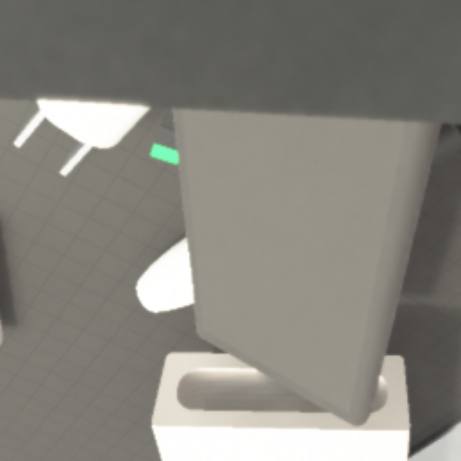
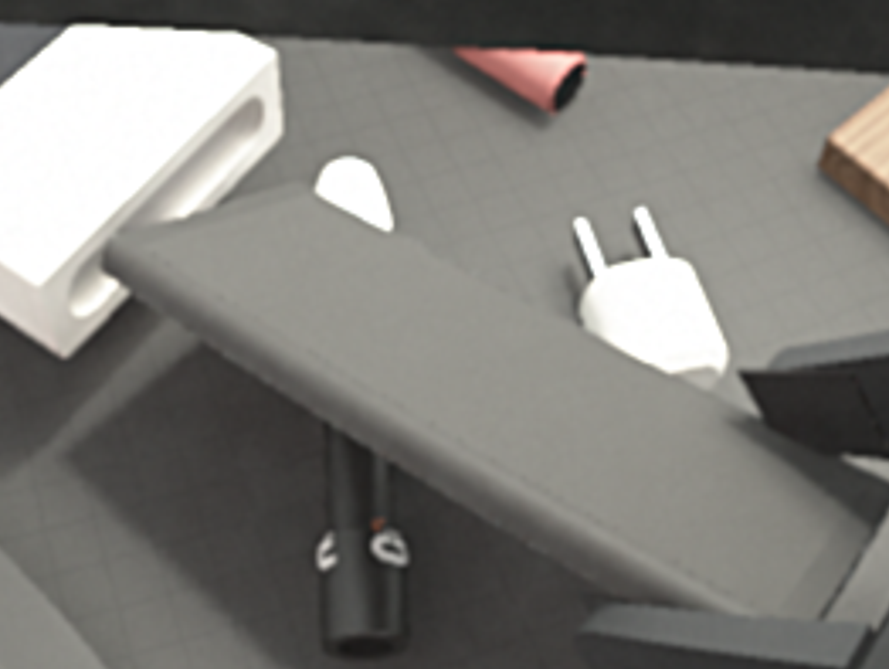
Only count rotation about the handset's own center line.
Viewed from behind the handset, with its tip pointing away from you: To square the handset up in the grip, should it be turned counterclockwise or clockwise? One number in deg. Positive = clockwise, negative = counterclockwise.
-28
